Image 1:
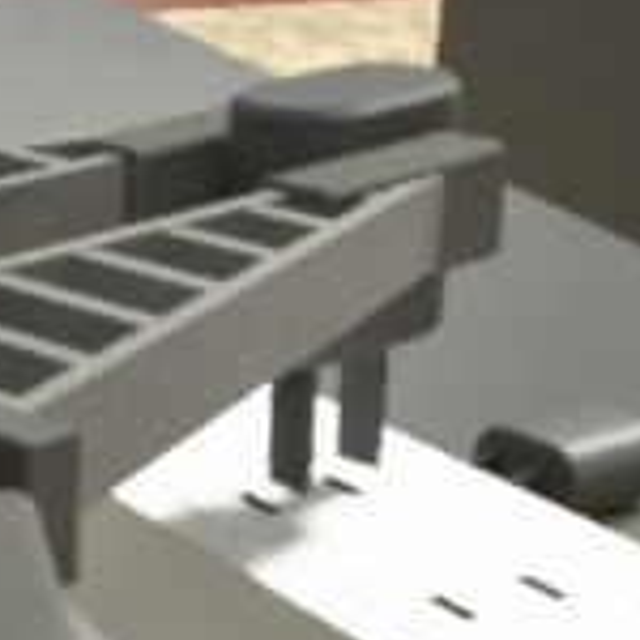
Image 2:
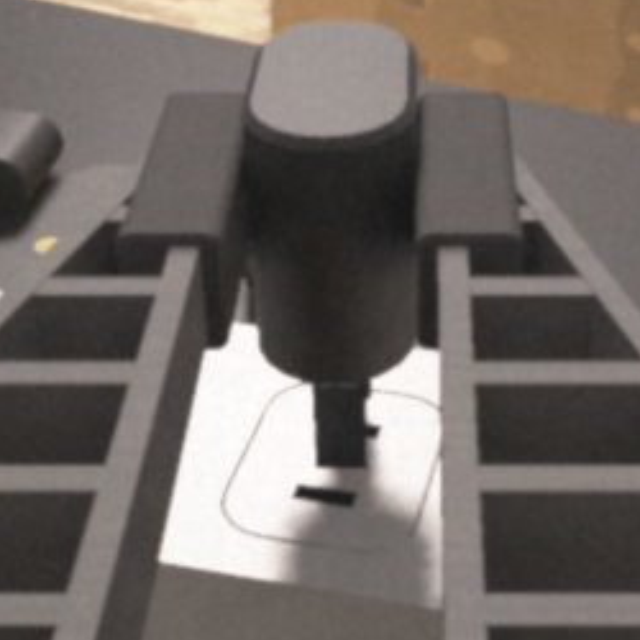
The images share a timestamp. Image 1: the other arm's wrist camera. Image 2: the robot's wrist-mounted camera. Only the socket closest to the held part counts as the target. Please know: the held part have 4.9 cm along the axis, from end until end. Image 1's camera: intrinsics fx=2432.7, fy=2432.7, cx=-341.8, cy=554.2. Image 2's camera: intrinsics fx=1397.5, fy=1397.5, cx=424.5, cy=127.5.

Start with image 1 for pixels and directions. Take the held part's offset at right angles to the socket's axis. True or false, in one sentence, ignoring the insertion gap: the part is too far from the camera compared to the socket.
True, it is too far from the camera.

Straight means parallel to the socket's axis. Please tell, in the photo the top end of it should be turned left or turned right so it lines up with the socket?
right

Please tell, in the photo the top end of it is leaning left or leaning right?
left

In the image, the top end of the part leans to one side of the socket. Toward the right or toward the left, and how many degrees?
Toward the left, 1.6°

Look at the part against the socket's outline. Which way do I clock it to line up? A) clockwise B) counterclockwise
A

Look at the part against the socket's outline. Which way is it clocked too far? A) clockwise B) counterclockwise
B

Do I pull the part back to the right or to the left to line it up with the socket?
left

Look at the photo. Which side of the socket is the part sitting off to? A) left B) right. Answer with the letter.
B
